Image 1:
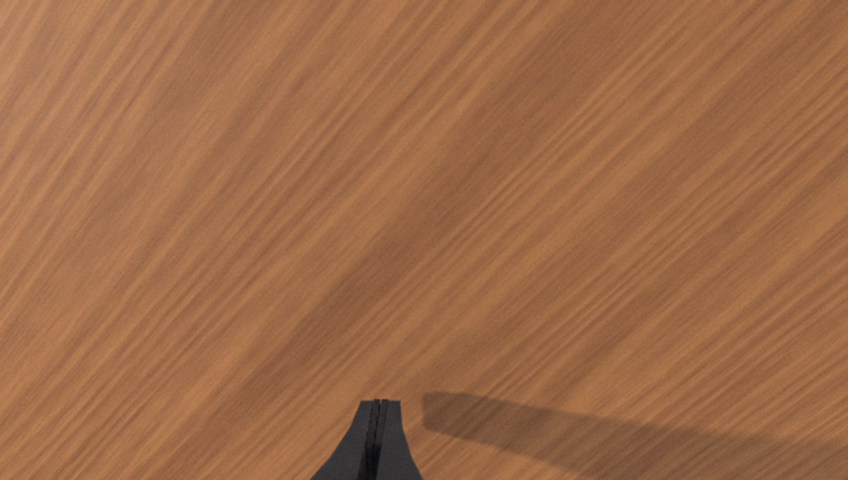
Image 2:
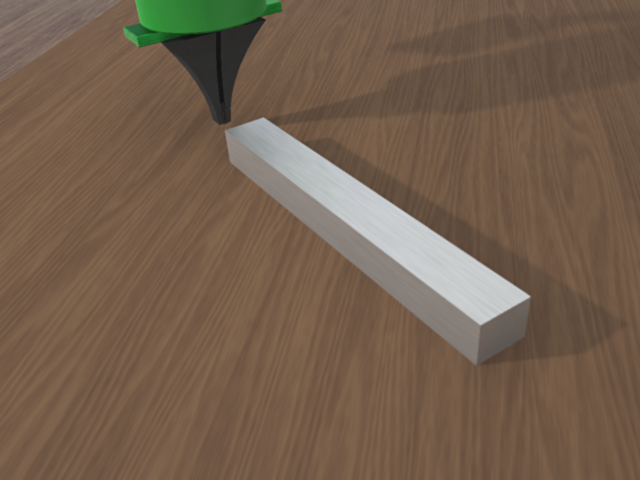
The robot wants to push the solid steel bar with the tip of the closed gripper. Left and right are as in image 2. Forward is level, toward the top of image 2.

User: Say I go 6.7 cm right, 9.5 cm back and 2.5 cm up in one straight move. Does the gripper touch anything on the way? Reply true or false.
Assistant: true
